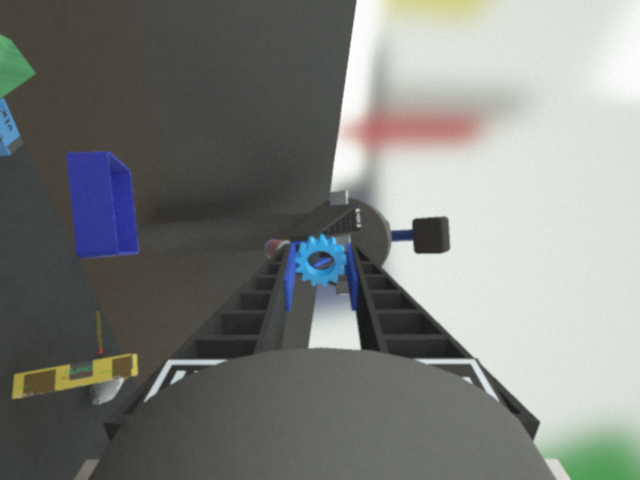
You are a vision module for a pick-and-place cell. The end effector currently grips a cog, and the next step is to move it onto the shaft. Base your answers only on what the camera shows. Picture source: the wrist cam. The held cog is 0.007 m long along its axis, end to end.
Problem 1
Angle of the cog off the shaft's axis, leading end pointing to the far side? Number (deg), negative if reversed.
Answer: 15
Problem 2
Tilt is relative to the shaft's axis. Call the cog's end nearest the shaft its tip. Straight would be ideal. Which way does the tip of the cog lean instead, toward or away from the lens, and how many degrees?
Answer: Away from the lens, 15°
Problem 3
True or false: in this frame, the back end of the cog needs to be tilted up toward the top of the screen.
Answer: True
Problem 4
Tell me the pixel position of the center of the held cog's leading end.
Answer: (320, 257)
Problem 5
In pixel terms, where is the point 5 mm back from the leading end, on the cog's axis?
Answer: (320, 261)
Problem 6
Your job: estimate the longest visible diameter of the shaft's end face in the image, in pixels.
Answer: 21
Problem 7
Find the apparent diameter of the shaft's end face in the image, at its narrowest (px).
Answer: 20
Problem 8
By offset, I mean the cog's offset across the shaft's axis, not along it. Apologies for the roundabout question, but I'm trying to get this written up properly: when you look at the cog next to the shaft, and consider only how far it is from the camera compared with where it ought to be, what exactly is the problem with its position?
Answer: It's too far from the camera
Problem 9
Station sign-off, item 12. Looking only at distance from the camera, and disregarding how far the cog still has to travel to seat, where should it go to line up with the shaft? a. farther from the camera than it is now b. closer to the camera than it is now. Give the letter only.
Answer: b
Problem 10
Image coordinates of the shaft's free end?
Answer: (309, 256)
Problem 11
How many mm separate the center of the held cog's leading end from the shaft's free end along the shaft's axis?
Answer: 14.5 mm
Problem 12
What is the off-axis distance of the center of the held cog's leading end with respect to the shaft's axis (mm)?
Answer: 1.6
